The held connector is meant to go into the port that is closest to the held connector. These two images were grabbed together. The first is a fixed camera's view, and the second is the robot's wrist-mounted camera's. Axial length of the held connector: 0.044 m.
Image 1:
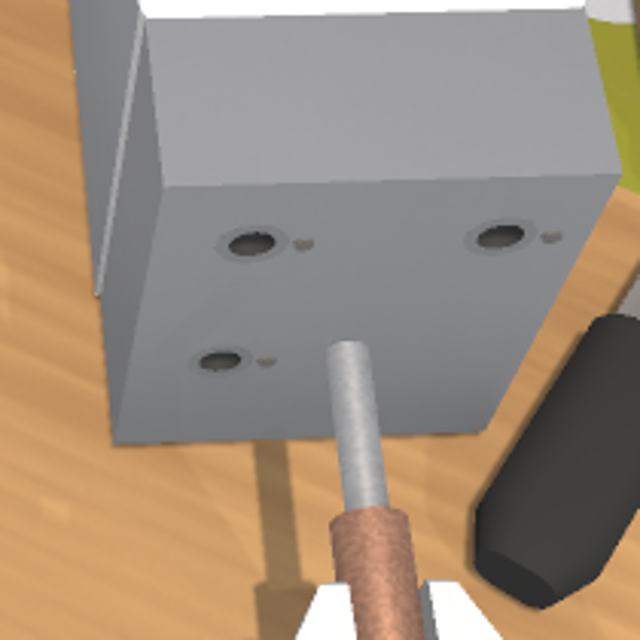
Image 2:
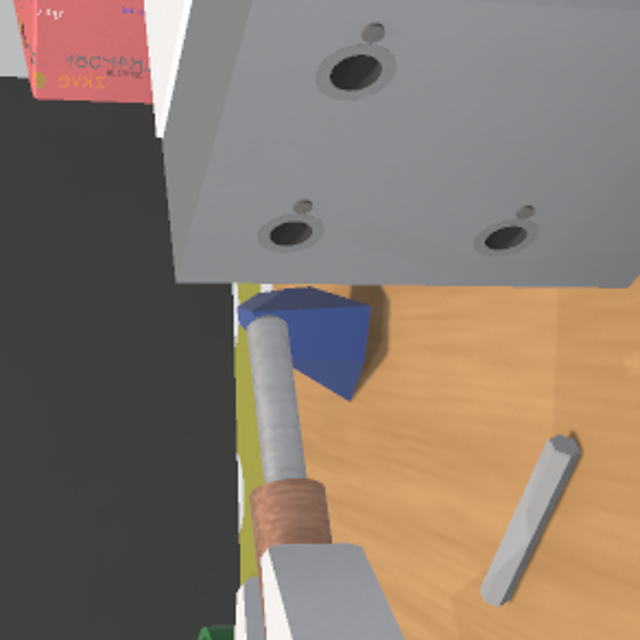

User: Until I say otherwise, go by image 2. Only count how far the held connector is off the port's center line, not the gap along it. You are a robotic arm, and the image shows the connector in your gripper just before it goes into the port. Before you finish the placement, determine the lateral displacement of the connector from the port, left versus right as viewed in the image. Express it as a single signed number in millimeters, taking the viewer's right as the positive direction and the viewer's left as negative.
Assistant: -3.7 mm
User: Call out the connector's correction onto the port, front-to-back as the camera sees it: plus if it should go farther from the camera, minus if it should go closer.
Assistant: +7.8 mm
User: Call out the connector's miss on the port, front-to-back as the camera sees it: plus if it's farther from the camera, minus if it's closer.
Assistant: -7.8 mm
